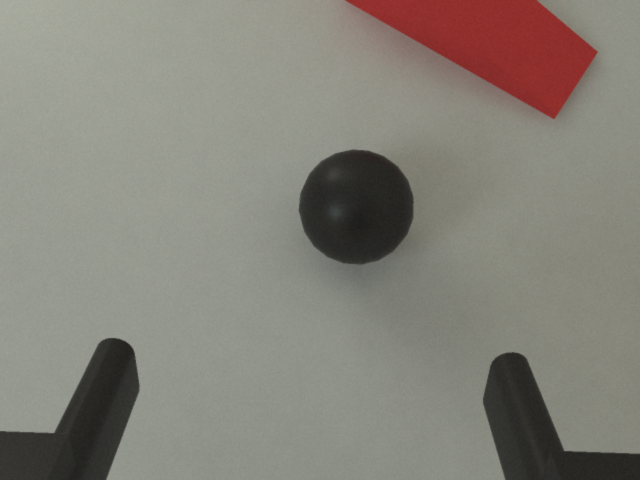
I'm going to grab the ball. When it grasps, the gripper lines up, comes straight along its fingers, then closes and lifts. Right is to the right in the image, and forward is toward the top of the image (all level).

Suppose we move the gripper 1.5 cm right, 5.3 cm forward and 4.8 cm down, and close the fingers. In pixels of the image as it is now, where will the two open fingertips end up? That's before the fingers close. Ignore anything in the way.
[246, 211] and [475, 220]

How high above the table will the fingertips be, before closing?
2.0 cm

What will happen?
It's held firmly, and lifts cleanly.

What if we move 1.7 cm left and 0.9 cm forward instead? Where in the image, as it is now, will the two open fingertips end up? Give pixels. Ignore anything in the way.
[61, 319] and [399, 331]

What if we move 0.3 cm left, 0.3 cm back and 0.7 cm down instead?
[131, 381] and [460, 393]
